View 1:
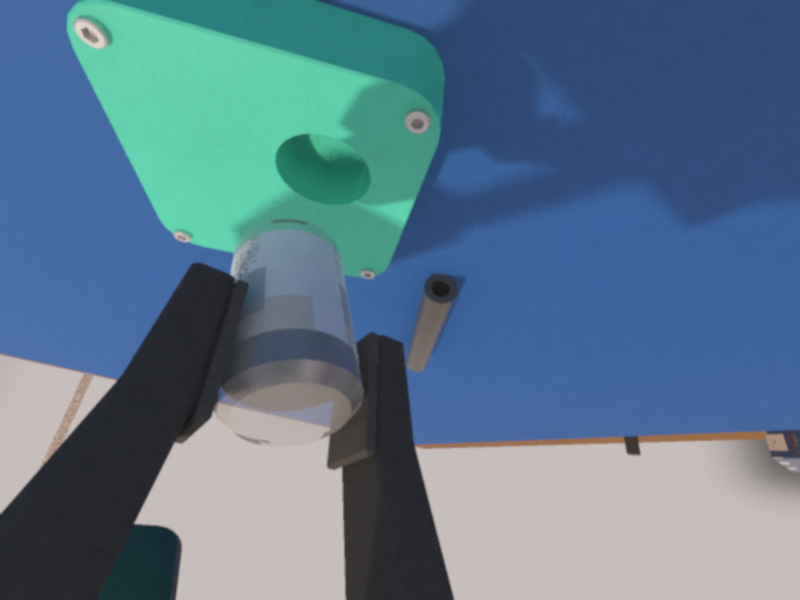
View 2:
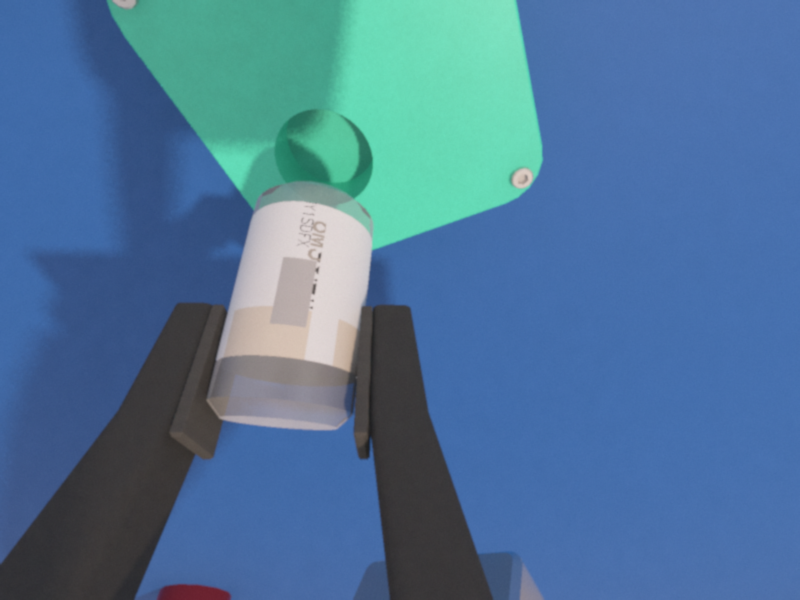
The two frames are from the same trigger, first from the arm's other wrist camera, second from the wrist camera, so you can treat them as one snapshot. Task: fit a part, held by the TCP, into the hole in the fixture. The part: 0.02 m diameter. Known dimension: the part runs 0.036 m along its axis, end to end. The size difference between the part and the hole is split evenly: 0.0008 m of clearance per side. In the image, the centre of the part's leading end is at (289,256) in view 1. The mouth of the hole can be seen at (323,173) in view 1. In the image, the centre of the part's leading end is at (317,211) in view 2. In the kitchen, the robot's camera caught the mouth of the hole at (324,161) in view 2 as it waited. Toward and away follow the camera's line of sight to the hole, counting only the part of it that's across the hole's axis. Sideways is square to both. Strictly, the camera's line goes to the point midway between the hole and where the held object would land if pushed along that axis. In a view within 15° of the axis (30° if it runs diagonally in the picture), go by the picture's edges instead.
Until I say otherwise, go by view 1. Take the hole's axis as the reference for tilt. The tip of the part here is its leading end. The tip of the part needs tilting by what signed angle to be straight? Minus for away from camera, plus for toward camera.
+23°

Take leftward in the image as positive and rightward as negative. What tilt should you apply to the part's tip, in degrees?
-10°

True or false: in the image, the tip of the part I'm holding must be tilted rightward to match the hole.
True

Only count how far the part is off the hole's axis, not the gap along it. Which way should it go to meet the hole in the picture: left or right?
Right

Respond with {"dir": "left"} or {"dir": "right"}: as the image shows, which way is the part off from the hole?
{"dir": "left"}
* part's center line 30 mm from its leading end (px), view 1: (291,383)
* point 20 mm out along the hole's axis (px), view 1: (305,245)
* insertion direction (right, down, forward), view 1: [0.10, -0.89, 0.45]
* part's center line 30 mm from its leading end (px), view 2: (287,383)
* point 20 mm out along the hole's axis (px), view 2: (307,205)
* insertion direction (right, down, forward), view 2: [0.01, -0.67, 0.74]
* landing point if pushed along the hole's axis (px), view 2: (335,157)
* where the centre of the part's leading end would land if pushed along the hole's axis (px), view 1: (312,169)

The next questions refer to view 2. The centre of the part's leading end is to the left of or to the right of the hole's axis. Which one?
right

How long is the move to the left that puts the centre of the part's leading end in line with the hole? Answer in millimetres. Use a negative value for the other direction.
1.9
